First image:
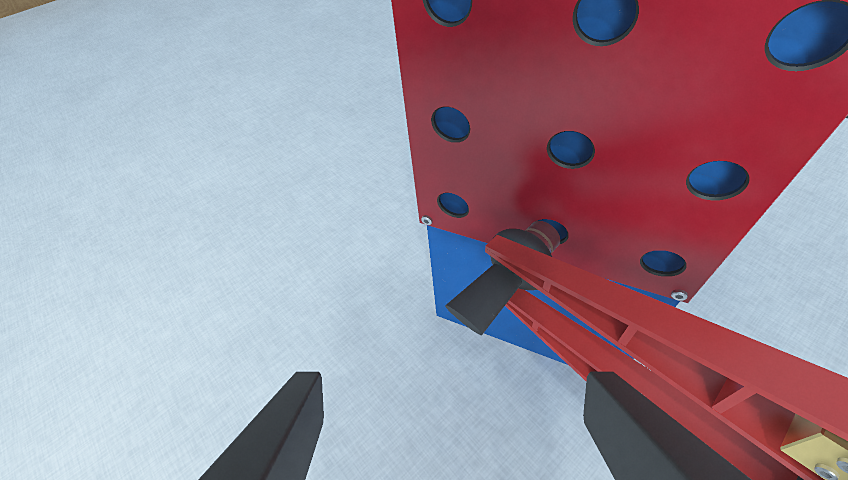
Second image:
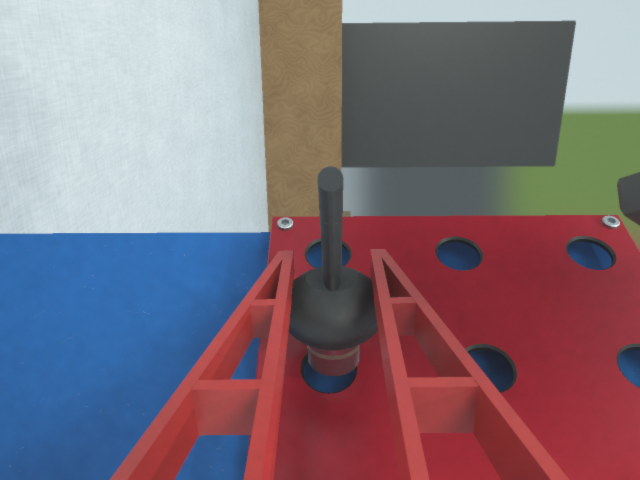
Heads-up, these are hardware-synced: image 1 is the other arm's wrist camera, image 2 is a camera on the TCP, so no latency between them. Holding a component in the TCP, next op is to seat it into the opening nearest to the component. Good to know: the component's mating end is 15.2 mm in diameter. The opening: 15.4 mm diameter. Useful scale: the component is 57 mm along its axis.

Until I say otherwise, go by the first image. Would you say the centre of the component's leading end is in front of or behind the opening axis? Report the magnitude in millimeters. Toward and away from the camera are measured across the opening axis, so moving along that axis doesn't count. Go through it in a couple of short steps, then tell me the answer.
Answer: The first image: tip at (545, 233), opening at (549, 232)
The second image: tip at (333, 360), opening at (328, 367)
Let g be the gap along the axis, d the offset away from the first image's camera, and s the offset to the right in the first image
s ≈ -1.2 mm
In the first image it looks 1.0 mm out along the axis: 0.76 g + 0.65 d = 1.0
In the second image it looks 1.4 mm across the axis (right is positive): -1.0 d - 0.05 s = 1.4
Solving: g = 2.5 mm, d = -1.3 mm
=> In front, 1.3 mm
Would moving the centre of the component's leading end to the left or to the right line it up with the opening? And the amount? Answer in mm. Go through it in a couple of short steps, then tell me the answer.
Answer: Tip at (545, 233), opening at (549, 232)
Gap along the axis ≈ 2.5 mm
Pushed straight in, it lands at (547, 229)
Its miss has a component of 2.7 px to the left
Scale that way ≈ 2.29 px/mm
Offset = 2.7 / 2.29 = 1.2 mm
=> Right, 1.2 mm
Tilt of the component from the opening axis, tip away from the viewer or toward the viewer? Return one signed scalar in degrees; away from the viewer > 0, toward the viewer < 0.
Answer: -2
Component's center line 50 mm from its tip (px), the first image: (474, 308)
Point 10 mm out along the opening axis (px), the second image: (328, 348)
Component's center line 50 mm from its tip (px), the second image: (330, 203)
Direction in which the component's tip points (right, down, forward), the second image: [0.03, 0.91, 0.42]
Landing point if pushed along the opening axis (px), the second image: (333, 364)
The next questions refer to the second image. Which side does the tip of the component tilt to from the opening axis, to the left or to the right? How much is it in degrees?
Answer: Right, 1 degree
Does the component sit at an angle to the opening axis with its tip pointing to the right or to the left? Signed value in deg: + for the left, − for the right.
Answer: -1
